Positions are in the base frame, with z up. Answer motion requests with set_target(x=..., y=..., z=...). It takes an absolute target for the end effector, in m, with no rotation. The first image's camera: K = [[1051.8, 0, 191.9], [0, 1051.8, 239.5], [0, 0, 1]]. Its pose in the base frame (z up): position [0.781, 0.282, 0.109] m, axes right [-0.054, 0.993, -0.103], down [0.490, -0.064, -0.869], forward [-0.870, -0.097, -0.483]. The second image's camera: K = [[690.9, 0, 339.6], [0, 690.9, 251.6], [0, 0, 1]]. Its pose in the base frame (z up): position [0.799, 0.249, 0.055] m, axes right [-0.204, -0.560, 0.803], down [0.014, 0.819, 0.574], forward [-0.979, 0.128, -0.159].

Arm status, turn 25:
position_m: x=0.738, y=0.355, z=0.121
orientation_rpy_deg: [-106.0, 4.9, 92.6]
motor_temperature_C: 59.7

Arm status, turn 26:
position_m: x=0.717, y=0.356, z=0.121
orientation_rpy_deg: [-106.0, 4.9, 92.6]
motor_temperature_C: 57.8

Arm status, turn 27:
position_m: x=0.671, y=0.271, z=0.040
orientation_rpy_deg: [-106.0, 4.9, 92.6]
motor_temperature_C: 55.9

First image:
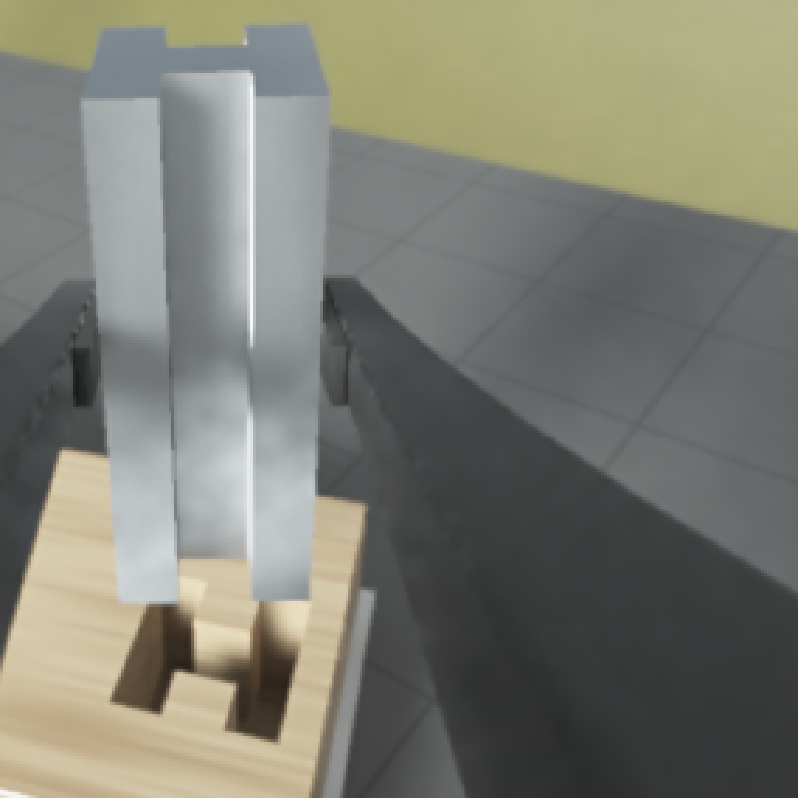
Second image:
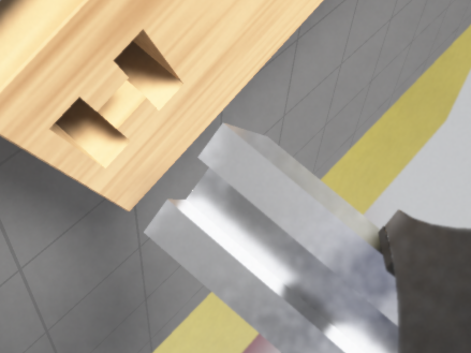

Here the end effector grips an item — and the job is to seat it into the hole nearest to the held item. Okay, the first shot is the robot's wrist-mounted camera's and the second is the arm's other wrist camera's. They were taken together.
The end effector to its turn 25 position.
set_target(x=0.738, y=0.355, z=0.121)
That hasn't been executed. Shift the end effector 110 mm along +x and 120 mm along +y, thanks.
set_target(x=0.781, y=0.391, z=0.040)
